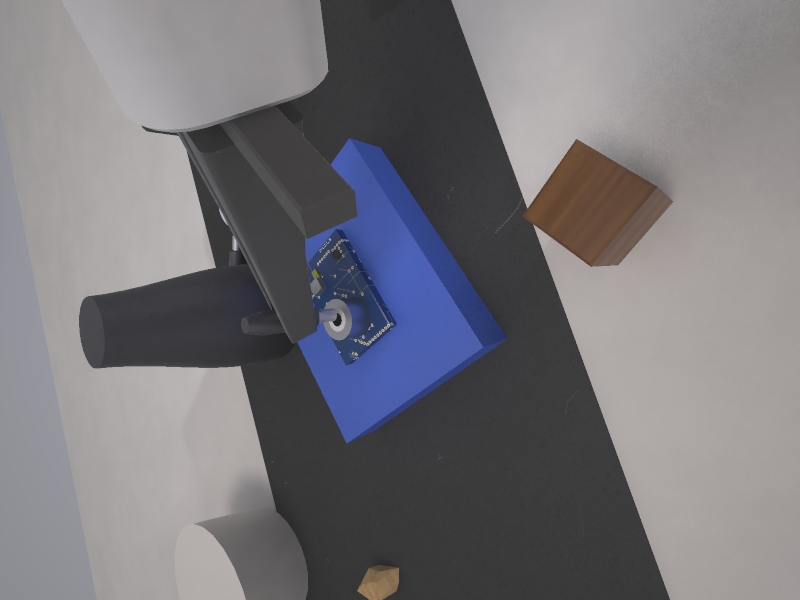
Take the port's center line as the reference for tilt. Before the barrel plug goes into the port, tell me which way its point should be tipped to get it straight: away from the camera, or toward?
Away

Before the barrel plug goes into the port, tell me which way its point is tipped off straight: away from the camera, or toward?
Toward

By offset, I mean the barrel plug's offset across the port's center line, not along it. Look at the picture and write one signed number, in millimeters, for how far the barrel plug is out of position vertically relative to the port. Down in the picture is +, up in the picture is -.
-2.4 mm

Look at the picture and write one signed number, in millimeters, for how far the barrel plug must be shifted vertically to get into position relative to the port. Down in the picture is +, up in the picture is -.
+2.4 mm

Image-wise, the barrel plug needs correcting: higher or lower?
Lower
